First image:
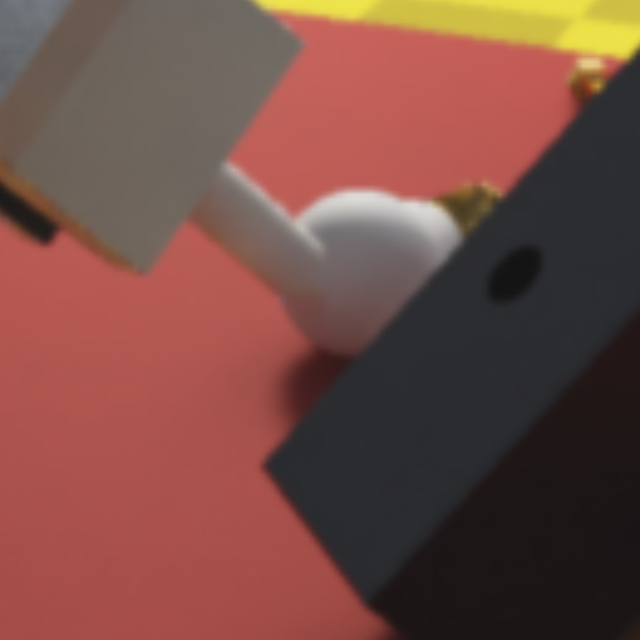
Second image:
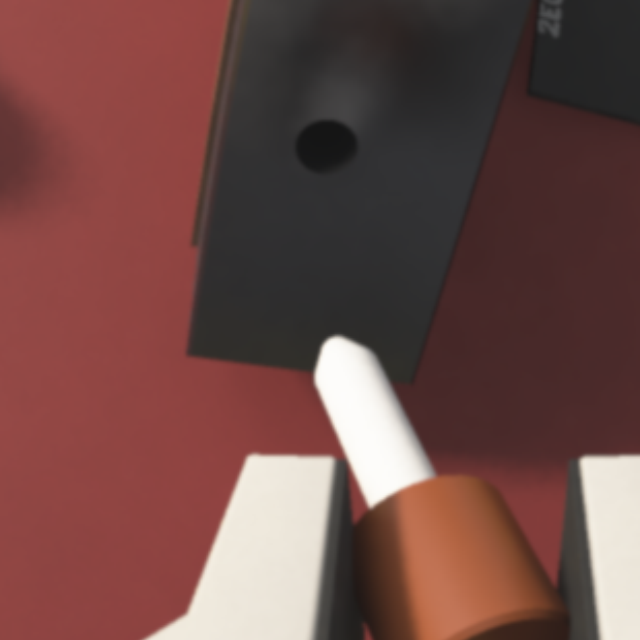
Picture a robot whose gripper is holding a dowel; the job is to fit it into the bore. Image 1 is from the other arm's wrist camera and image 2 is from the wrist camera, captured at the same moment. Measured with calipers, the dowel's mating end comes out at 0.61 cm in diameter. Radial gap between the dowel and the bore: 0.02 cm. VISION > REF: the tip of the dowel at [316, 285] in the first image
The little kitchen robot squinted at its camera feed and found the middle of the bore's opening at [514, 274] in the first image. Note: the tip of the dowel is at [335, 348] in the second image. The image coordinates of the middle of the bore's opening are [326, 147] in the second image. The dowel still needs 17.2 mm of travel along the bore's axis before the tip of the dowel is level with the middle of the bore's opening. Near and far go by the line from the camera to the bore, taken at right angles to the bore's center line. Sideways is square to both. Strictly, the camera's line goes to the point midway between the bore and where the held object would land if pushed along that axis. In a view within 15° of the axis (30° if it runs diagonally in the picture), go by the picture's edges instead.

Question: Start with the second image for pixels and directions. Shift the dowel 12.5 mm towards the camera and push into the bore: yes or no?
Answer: No. Tilt the dowel's rear end 14° left, pivoting on its tip. Then make that move, and push it straight in.
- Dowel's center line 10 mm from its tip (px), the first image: [255, 233]
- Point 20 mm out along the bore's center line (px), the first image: [373, 156]
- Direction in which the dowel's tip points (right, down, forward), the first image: [0.64, 0.46, 0.62]
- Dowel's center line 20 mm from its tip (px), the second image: [404, 494]
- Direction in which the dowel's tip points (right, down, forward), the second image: [-0.37, -0.51, 0.78]
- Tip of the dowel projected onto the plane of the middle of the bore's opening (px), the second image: [329, 246]
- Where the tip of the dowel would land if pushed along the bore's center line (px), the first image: [438, 382]
